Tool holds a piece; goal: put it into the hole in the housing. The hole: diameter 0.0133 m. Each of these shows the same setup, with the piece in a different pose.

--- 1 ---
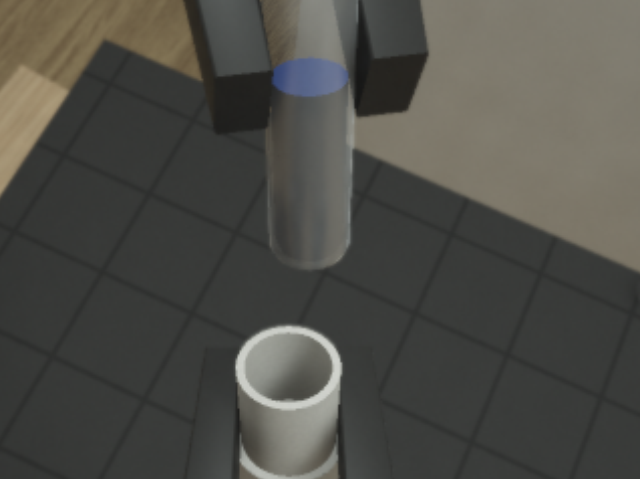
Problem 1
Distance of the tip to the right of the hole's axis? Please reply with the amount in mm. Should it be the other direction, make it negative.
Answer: 3
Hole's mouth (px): [288, 366]
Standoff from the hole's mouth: 28 mm

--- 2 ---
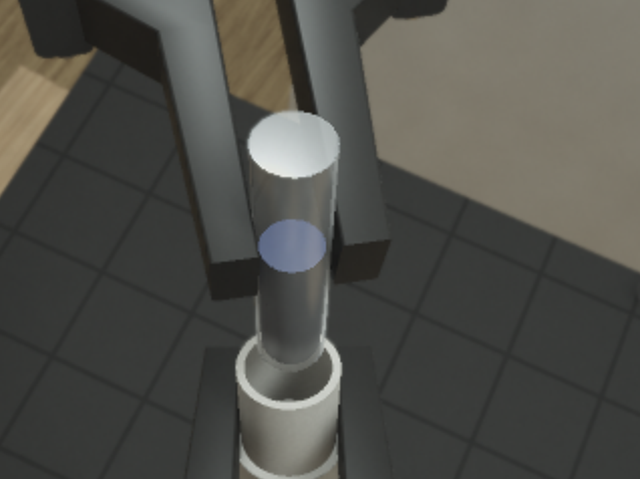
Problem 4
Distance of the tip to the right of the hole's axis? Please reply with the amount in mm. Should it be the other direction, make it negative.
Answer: 0
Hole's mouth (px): [288, 366]
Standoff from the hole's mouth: 7 mm

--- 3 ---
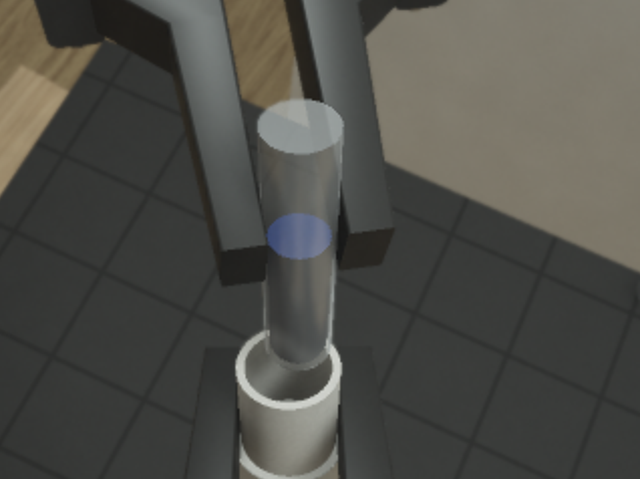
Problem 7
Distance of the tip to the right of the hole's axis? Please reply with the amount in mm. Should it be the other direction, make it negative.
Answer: 1
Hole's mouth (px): [288, 366]
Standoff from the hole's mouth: 4 mm
